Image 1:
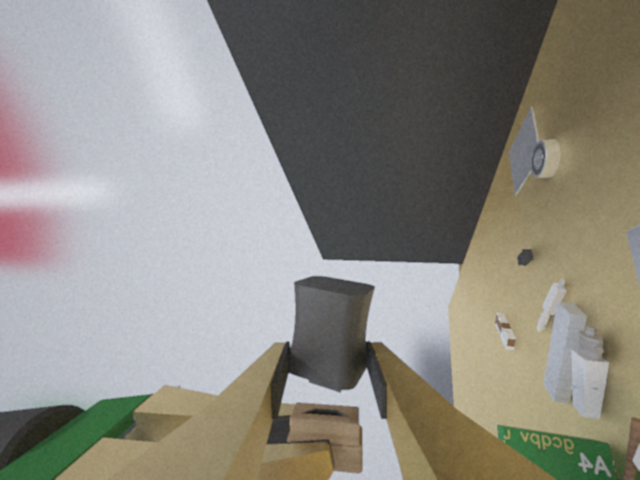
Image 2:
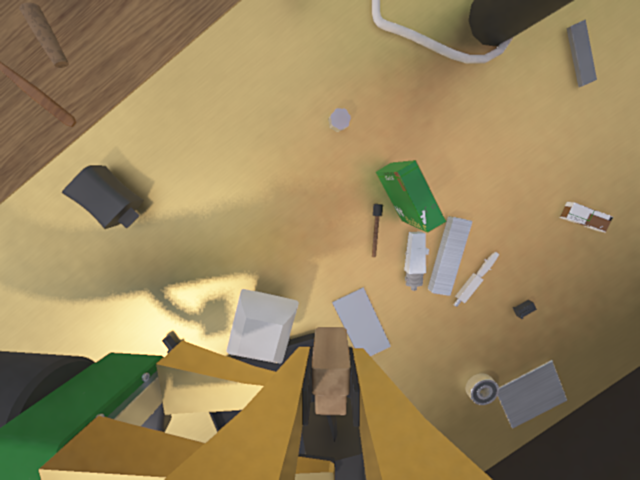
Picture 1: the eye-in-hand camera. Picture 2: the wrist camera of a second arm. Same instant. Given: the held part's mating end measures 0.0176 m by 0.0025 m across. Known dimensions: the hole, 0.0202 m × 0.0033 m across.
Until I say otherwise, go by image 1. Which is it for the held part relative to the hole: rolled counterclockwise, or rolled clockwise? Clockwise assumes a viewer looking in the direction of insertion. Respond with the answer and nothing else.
Clockwise
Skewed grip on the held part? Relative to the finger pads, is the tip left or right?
Left
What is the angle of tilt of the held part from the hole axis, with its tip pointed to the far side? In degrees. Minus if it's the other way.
-1
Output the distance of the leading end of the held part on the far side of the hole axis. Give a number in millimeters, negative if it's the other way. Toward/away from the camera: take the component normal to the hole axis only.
0.4
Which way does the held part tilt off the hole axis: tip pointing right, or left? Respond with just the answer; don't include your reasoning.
Left
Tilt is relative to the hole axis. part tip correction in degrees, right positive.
7
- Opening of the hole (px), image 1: (325, 412)
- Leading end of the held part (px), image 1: (325, 386)
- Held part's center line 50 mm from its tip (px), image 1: (335, 287)
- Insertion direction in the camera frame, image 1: [0.02, 1.00, 0.09]
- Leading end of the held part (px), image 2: (331, 411)
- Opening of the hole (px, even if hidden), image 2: (330, 389)
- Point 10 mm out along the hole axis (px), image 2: (330, 406)
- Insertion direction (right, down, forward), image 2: [0.00, -0.98, -0.21]
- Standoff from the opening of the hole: 12.9 mm
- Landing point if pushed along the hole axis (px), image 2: (331, 389)
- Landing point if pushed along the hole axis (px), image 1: (325, 411)
